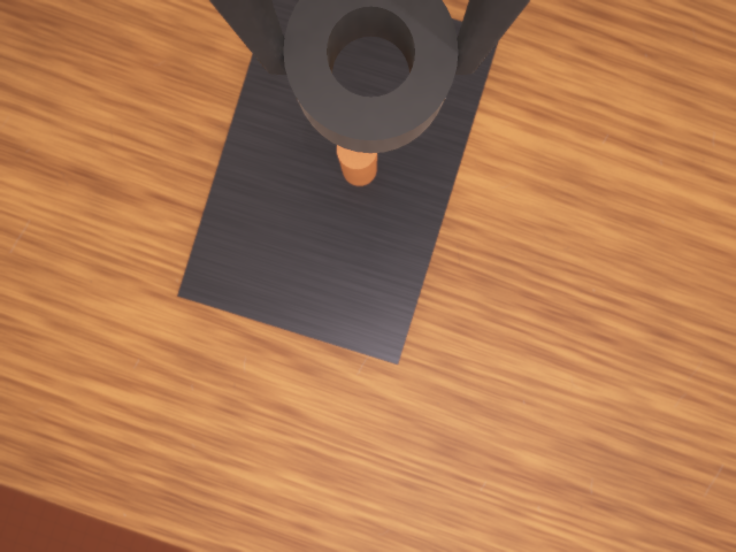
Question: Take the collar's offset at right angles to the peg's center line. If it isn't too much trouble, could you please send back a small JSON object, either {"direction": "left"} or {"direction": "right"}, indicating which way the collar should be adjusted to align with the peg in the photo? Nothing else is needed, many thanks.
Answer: {"direction": "left"}

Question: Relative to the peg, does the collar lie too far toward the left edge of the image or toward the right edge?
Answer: It lies too far toward the right edge.

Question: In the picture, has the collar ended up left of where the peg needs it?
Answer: No

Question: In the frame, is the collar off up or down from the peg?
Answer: down

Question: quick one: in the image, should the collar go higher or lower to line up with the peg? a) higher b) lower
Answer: a

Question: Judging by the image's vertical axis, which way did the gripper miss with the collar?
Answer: Down

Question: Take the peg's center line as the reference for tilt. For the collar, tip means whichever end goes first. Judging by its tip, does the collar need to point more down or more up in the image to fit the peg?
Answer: down

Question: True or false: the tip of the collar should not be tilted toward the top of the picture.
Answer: True
